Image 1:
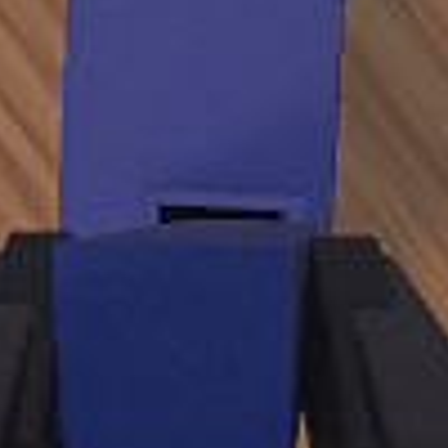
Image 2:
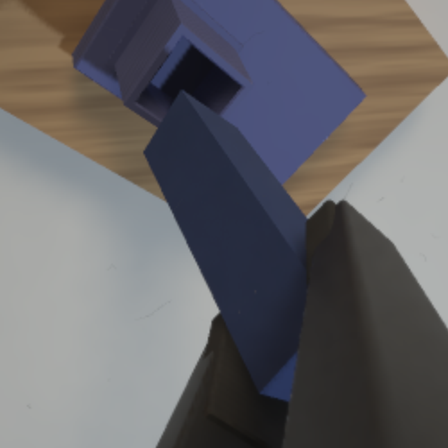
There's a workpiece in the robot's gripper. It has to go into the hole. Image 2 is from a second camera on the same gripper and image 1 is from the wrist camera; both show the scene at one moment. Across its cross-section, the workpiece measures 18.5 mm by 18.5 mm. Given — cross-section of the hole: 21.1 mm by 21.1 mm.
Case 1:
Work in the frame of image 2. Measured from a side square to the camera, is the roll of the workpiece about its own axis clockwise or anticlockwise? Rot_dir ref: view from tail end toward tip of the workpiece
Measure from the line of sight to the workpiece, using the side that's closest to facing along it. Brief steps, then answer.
Across its tip, its midline runs from (172,168) to (210,109)
Square to the camera, that would run from (162,159) to (220,120)
So it's rolled about 24° anticlockwise
Answer: Anticlockwise
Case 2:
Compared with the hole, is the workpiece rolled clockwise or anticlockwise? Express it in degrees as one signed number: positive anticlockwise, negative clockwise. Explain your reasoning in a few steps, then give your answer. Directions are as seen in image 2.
Across its tip, its midline runs from (172,168) to (210,109)
Matched to the hole, that would run from (171,168) to (211,110)
So it's rolled about 2° anticlockwise
Answer: 2
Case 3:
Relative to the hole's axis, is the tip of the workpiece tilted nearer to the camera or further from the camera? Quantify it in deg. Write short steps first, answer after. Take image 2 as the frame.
If it were straight, the workpiece would be seen about 32° from end-on
It's seen about 28° from end-on
Its tail end leans 32 - 28 = 4° nearer to the camera, so its tip points further from the camera
Answer: 4 degrees further
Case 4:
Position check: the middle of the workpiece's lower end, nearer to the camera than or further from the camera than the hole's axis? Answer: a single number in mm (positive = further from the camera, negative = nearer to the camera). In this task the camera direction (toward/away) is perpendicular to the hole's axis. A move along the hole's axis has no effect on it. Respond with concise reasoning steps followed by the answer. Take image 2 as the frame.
Tip at (191,139), hole at (190,95)
Gap along the axis ≈ 16.2 mm
Pushed straight in, it lands at (180,108)
Its miss has a component of 9.4 px further from the camera
Scale that way ≈ 3.51 px/mm
Offset = 9.4 / 3.51 = 2.7 mm
Answer: 2.7
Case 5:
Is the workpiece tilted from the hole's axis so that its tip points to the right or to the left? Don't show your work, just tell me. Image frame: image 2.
Left
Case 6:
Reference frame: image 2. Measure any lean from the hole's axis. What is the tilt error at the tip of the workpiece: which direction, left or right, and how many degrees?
Left, 7°
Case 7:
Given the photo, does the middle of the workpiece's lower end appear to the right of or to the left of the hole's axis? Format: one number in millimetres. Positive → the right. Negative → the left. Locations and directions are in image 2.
-3.9
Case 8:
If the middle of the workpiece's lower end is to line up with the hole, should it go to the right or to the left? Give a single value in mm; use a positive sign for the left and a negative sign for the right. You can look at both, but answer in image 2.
-3.9
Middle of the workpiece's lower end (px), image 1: (255,281)
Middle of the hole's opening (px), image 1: (221,271)
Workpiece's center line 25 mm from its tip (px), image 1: (241,295)
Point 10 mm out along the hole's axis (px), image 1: (223,276)
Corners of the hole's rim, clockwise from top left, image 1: (160,204), (288,212), (280,338), (154,331)
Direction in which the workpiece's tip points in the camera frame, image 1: [0.18, -0.22, 0.96]
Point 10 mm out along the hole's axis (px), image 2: (197,113)
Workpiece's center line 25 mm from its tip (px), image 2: (219,186)
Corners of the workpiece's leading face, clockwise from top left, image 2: (181,89), (237,128), (199,184), (142,152)
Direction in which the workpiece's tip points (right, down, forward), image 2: [-0.36, -0.68, 0.63]
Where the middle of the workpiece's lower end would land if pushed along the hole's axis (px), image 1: (249,272)
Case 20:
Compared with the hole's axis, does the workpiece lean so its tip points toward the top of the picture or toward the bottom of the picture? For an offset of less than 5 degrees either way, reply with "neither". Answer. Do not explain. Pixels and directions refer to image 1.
neither
